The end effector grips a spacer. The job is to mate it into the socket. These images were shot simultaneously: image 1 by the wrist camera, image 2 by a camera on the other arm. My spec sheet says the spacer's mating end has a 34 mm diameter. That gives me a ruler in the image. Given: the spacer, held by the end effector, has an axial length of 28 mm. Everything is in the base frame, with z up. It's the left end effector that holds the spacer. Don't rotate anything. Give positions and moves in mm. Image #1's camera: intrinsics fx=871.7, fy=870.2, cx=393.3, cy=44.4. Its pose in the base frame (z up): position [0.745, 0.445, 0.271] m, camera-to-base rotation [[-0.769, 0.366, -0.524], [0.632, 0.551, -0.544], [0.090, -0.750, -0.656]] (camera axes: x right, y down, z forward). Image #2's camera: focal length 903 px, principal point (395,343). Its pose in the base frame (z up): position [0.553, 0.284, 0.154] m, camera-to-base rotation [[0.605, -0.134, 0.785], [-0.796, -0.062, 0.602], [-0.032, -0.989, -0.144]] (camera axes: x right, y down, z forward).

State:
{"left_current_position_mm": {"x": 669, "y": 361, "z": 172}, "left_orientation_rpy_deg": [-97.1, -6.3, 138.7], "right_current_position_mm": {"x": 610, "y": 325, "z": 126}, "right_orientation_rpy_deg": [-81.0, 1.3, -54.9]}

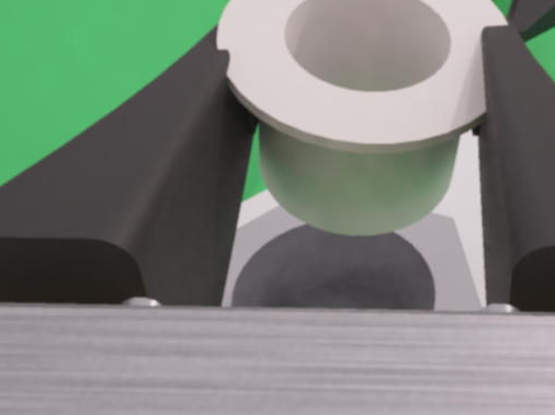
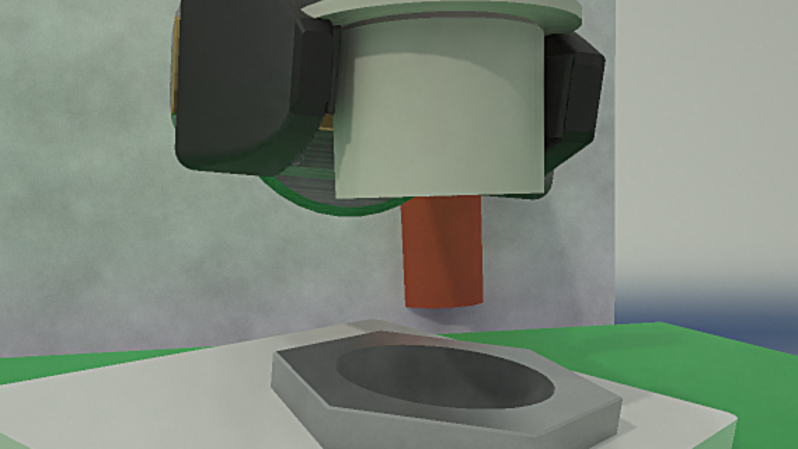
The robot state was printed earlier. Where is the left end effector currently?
{"x": 669, "y": 361, "z": 172}
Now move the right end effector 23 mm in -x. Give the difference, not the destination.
{"x": -23, "y": 0, "z": 0}
